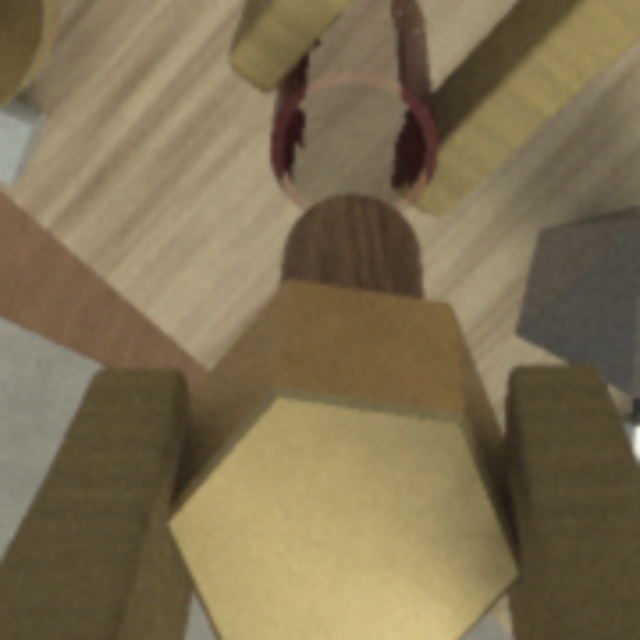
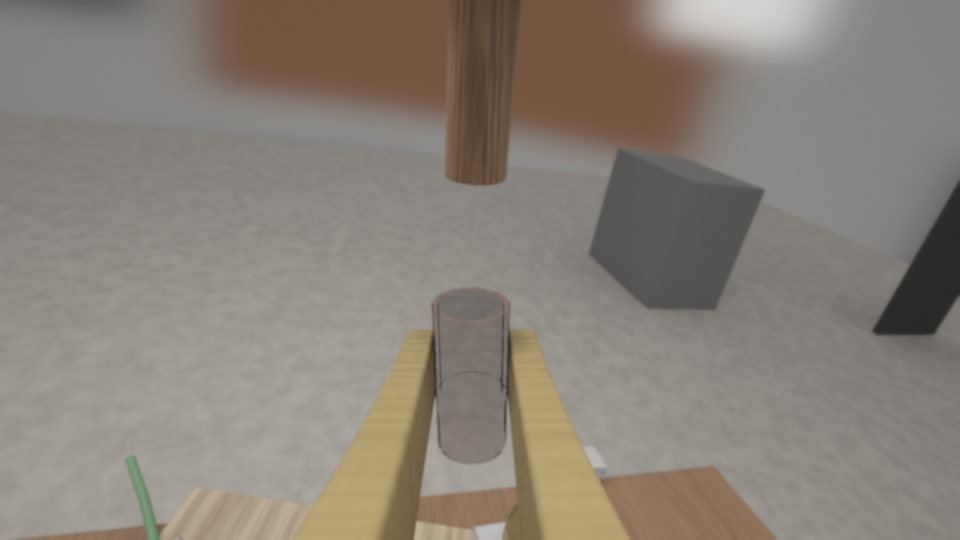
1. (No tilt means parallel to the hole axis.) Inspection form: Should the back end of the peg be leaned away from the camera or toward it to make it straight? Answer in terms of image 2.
The back end should be leaned 4° away from the camera.
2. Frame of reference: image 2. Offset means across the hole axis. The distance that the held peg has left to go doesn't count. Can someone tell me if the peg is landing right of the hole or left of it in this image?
It's landing right of it.
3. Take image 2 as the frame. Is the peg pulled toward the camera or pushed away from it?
pulled
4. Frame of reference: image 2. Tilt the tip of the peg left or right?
Right
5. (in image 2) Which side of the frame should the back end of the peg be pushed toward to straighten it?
Left
